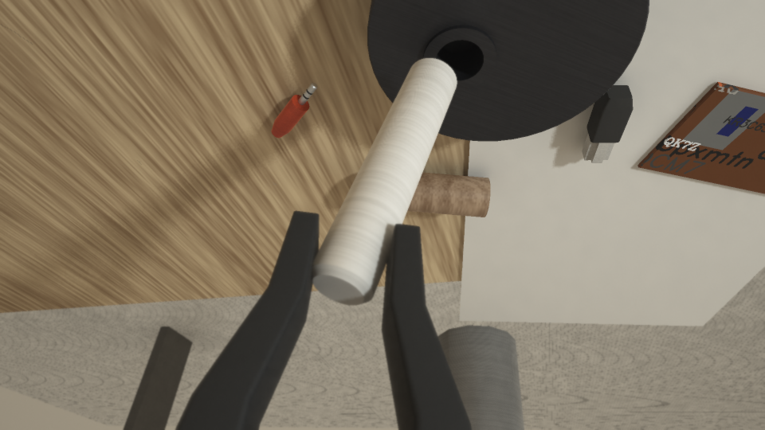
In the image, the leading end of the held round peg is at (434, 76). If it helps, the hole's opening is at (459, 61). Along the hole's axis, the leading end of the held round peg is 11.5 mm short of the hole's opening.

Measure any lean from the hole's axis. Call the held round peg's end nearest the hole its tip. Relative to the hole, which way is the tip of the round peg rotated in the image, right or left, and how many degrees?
Right, 15 degrees
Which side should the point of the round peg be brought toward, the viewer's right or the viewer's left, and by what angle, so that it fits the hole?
The viewer's left, 15°
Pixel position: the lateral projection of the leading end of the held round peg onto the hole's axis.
(460, 80)
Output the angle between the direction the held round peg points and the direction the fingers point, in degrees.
15
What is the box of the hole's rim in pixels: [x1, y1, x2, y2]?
[435, 39, 483, 80]
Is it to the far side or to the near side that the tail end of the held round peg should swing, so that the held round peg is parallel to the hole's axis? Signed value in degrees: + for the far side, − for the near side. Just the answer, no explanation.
2
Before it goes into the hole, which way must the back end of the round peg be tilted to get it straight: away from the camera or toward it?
The back end must be tilted 2° away from the camera.
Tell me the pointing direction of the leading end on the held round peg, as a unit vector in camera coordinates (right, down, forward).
[0.33, -0.76, 0.57]
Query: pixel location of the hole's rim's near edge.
(459, 40)
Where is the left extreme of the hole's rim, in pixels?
(435, 62)
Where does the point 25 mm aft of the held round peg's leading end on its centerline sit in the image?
(414, 121)
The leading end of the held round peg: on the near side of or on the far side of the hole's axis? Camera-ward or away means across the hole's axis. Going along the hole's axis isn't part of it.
near side
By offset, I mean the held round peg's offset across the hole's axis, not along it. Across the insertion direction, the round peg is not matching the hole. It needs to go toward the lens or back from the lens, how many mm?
Back from the lens, 2.3 mm.
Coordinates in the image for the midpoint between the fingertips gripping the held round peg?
(354, 238)
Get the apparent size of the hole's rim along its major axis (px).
49
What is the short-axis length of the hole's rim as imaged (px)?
40
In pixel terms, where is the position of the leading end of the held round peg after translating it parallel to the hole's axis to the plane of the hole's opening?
(434, 57)
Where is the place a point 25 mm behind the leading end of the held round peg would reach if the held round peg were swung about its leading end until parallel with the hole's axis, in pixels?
(433, 124)
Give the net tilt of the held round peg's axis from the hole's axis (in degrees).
15
